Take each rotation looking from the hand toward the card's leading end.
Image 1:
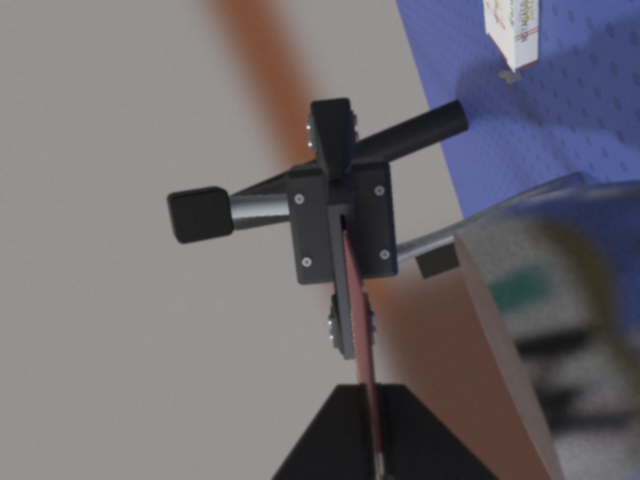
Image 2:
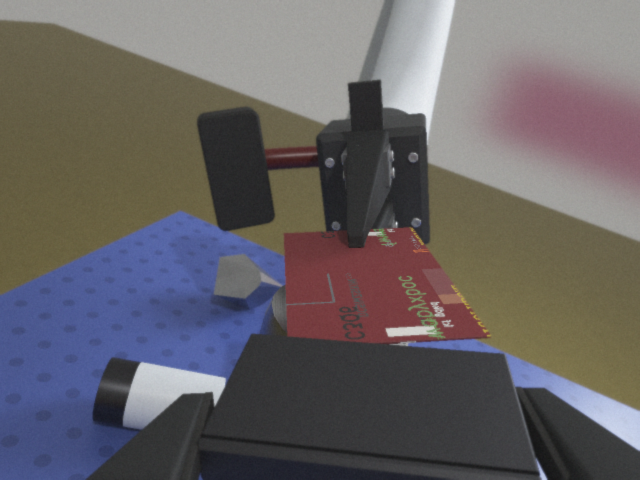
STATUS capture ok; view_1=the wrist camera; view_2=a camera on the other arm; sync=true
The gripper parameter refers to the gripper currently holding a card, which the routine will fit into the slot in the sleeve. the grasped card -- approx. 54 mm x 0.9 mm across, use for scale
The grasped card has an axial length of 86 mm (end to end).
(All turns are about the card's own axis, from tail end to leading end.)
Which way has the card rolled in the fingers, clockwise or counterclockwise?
Counterclockwise

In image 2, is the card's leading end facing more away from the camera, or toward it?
Toward

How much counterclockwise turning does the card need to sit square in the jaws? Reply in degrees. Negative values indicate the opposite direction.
-5
